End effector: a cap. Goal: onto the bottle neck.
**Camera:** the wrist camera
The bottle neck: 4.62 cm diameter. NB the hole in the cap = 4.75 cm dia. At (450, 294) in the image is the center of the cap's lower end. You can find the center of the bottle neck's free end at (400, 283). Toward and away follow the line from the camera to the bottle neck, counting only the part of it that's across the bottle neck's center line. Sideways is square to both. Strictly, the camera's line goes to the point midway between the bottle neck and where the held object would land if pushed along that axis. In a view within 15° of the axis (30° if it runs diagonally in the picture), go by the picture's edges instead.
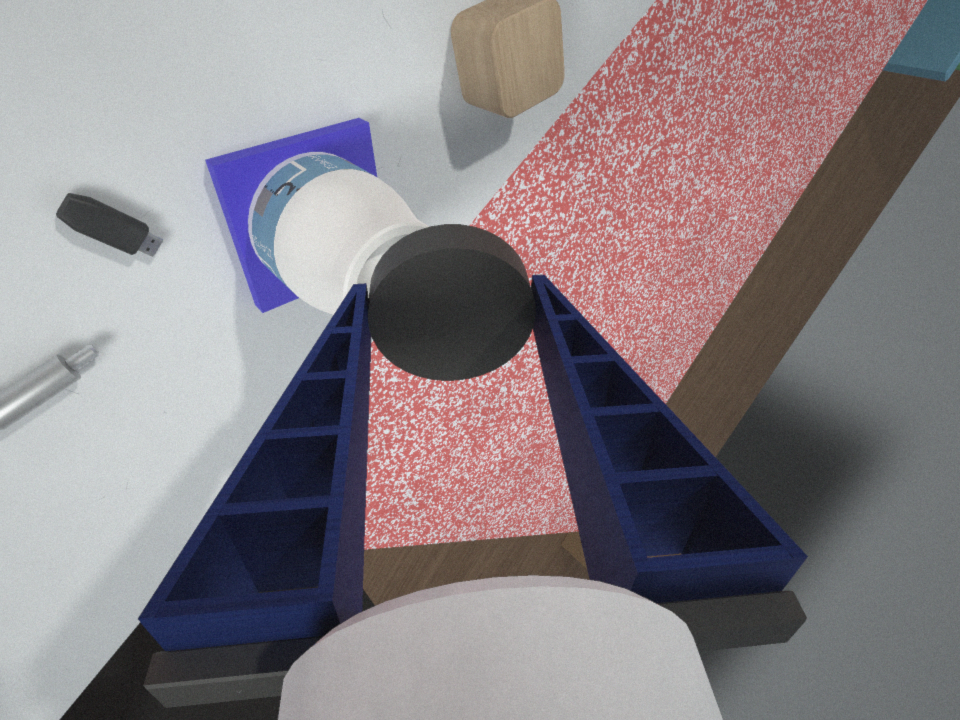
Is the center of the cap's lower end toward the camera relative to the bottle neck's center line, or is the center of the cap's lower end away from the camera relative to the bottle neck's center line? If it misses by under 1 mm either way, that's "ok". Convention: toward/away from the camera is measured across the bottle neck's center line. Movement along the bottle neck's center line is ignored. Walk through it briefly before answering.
Leading end at (450, 294), bottle neck at (400, 283)
Gap along the axis ≈ 31.2 mm
Pushed straight on, it lands at (397, 257)
Its miss has a component of 17.8 px toward the camera
Scale that way ≈ 2.12 px/mm
Offset = 17.8 / 2.12 = 8.4 mm
=> Toward

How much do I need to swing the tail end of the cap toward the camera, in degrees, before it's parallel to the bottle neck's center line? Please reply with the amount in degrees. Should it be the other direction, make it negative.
-21

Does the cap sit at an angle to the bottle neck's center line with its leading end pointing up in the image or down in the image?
Up
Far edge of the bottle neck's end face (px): (435, 307)
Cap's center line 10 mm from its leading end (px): (452, 313)
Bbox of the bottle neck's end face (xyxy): [346, 225, 449, 336]
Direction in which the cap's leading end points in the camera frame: [-0.10, -0.67, 0.73]
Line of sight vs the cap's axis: 36 degrees
